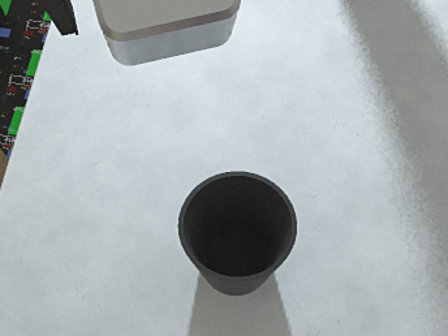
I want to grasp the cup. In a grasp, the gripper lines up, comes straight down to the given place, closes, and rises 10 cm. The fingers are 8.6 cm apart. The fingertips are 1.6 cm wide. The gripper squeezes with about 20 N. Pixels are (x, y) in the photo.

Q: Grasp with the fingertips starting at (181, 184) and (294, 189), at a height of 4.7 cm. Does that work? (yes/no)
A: no
